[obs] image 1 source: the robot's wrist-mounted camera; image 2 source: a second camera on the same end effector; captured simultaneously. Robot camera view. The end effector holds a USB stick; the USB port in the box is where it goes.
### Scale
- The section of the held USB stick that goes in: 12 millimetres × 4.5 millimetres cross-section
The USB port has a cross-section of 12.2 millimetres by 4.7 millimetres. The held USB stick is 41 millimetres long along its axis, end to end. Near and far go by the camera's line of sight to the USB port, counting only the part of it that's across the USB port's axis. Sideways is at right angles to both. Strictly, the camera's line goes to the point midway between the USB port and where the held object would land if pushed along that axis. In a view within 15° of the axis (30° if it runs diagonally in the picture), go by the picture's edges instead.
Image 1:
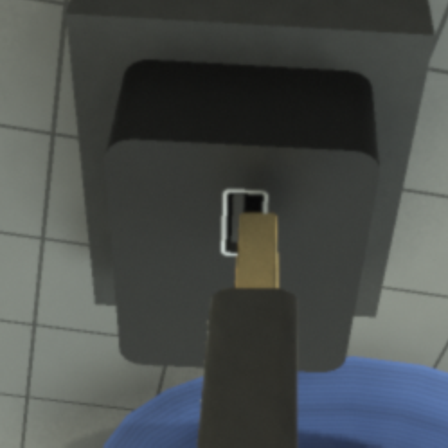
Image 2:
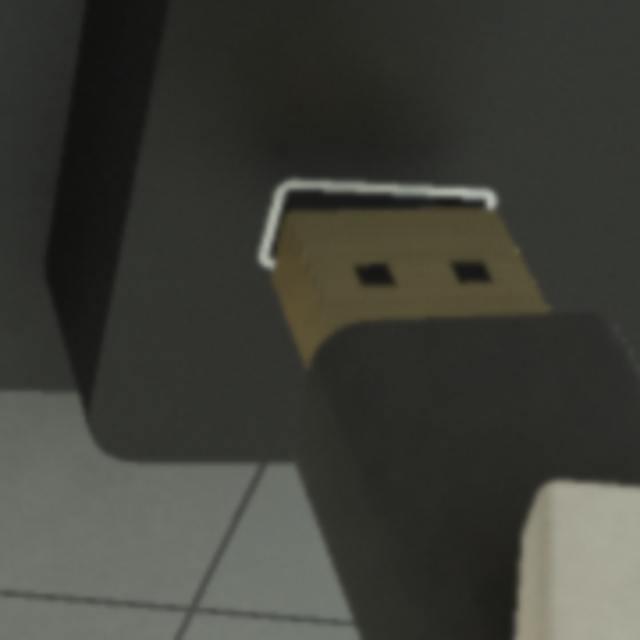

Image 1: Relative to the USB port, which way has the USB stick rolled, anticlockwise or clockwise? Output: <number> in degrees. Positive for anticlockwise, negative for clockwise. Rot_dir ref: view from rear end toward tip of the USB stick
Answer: 4
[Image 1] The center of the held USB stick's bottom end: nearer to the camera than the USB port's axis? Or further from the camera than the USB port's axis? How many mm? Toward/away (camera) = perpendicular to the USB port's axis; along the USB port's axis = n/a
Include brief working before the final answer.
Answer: Image 1: tip at (259, 243), USB port at (244, 223)
Image 2: tip at (382, 242), USB port at (377, 228)
Let g be the gap along the axis, d the offset away from image 1's camera, and s the offset to the right in image 1
s ≈ 2.1 mm
In image 1 it looks 2.3 mm out along the axis: 0.77 g + 0.63 d - 0.01 s = 2.3
In image 2 it looks -0.1 mm across the axis (right is positive): 0.81 d + 0.59 s = -0.1
Solving: g = 4.4 mm, d = -1.7 mm
Answer: 1.7 mm nearer
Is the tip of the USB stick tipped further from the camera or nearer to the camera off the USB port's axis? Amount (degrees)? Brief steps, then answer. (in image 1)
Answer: Tip at (259, 243)
20 mm back along its center line: (252, 392)
If it were straight, that would be at (252, 392)
The difference has a component of 0.0 px further from the camera
At about 4.98 px/mm, that's 0.0 / 4.98 = 0.0 mm
Its rear end leans asin(0.0 / 20) = 0° that way
Answer: 0°
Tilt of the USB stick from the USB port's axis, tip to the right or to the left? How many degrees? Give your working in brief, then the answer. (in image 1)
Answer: Tip at (259, 243)
20 mm back along its center line: (252, 392)
If it were straight, that would be at (252, 392)
The difference has a component of 0.0 px to the right
At about 9.21 px/mm, that's 0.0 / 9.21 = 0.0 mm
Its rear end leans asin(0.0 / 20) = 0° that way
Answer: 0°
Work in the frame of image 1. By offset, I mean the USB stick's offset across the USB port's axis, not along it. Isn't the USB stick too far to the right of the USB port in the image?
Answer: Yes
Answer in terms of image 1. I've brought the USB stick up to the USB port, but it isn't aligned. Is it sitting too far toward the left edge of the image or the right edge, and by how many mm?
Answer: The right edge, 2.1 mm
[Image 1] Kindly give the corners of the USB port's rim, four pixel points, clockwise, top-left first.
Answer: (227, 191), (264, 193), (260, 254), (224, 252)
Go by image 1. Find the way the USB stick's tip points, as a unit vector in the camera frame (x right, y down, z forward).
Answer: [0.00, -0.60, 0.80]
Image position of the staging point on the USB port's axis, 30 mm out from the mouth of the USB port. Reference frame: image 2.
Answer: (558, 617)
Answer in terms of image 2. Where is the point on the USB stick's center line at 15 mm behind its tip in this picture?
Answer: (469, 429)
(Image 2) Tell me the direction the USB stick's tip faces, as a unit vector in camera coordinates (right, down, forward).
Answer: [-0.24, -0.78, 0.57]
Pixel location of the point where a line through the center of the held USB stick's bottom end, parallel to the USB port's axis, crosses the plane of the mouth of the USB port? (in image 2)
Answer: (360, 195)
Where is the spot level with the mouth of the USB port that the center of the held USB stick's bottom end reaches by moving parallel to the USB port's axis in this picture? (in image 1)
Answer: (260, 216)
